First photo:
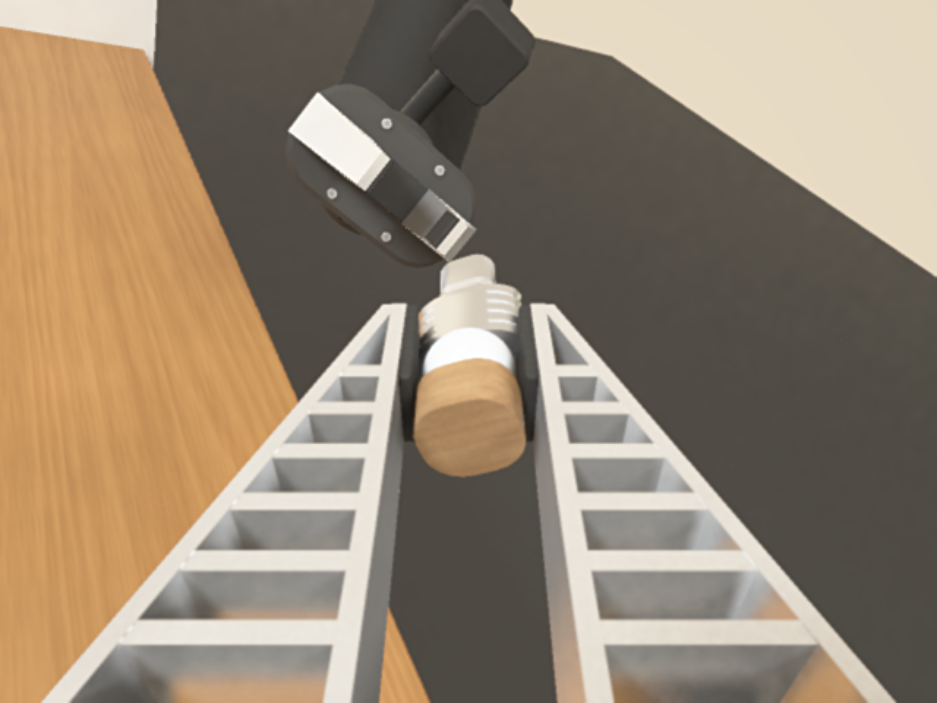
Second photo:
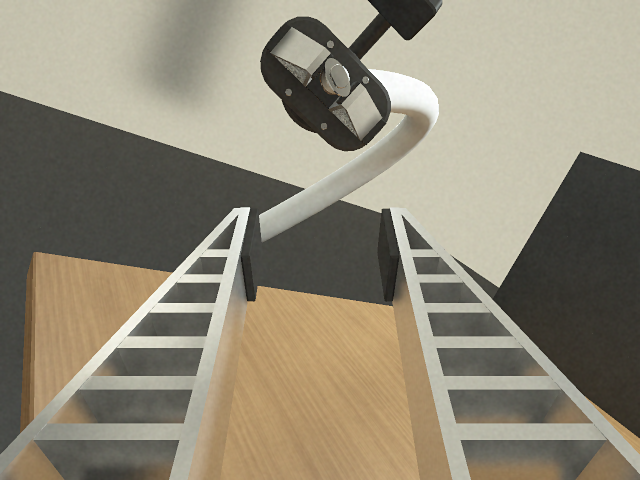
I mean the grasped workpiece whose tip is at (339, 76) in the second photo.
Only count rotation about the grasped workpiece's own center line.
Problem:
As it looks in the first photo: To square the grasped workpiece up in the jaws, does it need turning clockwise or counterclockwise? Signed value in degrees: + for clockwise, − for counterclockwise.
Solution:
19
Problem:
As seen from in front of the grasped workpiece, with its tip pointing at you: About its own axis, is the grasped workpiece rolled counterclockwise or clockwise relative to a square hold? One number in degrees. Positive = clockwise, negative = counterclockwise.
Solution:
19
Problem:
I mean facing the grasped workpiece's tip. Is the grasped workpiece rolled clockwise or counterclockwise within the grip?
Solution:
clockwise
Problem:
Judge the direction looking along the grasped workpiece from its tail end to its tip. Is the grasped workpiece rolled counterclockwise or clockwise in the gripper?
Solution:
counterclockwise
